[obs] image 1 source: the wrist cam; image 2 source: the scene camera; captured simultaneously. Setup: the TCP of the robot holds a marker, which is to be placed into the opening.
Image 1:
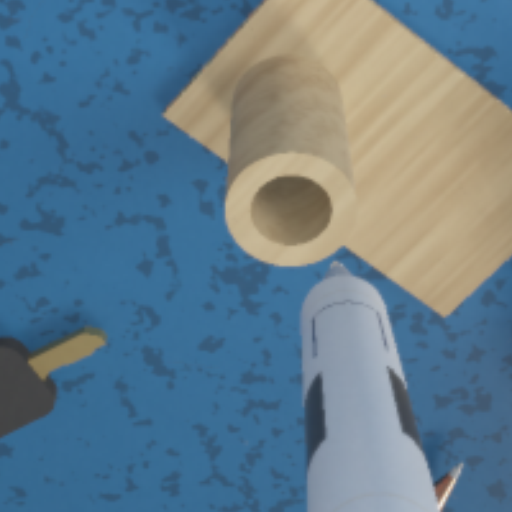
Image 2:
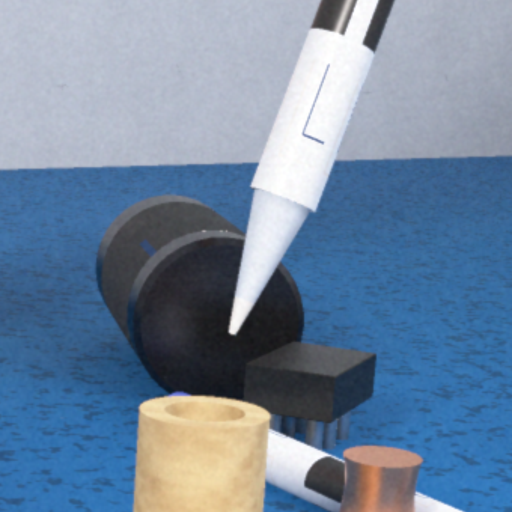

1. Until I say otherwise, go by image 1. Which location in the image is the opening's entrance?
(291, 210)
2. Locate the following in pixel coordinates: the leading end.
(335, 264)
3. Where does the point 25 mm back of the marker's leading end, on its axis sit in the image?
(343, 316)
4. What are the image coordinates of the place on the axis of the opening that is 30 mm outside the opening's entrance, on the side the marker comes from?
(295, 321)
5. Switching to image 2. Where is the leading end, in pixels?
(231, 333)
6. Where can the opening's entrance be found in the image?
(204, 411)
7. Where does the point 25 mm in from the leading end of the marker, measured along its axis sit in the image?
(280, 204)
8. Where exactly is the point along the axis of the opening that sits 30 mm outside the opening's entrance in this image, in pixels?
(215, 251)
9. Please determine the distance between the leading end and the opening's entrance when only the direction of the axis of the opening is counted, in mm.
16.3
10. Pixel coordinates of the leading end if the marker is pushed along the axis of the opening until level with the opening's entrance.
(225, 420)
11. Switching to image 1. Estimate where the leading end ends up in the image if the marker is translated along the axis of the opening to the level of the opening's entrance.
(330, 208)
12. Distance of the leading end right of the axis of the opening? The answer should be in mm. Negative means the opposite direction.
7.2
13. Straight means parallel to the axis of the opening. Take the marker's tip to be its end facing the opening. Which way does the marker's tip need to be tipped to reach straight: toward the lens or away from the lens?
Toward the lens, by 20°.
